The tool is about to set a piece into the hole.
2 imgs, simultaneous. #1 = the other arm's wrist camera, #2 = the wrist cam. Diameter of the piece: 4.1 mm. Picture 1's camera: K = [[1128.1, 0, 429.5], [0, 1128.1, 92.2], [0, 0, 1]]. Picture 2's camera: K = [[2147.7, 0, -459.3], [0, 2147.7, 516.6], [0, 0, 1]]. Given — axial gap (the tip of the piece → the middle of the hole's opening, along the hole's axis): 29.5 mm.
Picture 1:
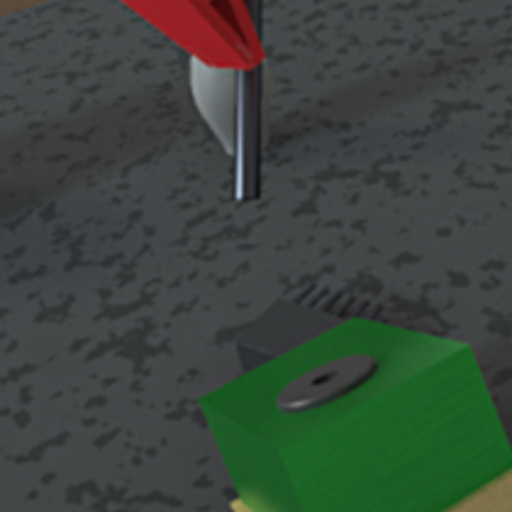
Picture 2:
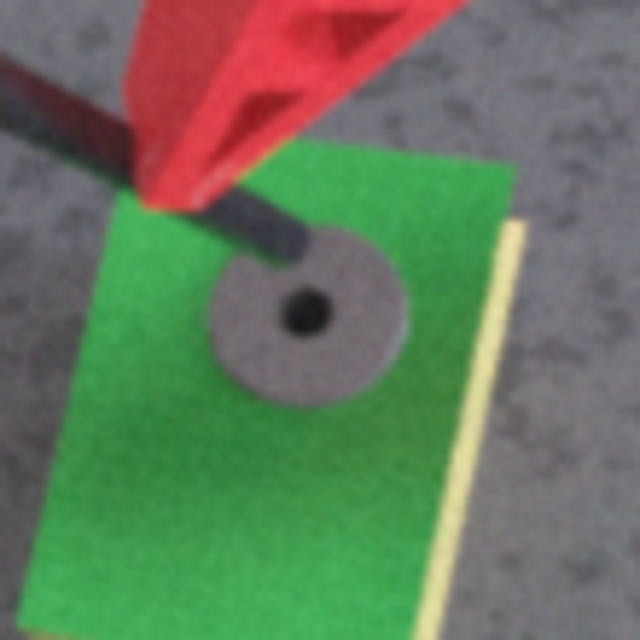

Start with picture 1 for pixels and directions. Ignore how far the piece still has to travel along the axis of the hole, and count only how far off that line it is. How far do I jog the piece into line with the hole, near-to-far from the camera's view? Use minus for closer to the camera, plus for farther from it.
-3.1 mm
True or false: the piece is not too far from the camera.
False
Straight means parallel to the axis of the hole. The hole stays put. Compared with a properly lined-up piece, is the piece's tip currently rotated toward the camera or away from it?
The tip is rotated 12° toward the camera.
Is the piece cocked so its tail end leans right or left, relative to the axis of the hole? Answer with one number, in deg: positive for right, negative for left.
23
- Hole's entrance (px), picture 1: (324, 378)
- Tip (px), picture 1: (246, 199)
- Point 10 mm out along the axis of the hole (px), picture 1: (300, 318)
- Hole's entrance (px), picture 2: (305, 312)
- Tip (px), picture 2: (285, 242)
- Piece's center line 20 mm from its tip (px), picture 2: (137, 164)
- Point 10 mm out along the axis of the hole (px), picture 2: (302, 278)
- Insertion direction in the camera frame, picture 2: [0.35, 0.18, 0.92]
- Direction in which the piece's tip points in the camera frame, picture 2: [0.72, 0.17, 0.68]
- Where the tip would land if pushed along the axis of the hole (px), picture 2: (296, 347)
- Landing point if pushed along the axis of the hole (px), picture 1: (318, 375)
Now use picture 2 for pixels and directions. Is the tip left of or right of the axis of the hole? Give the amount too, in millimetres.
1.0 mm left
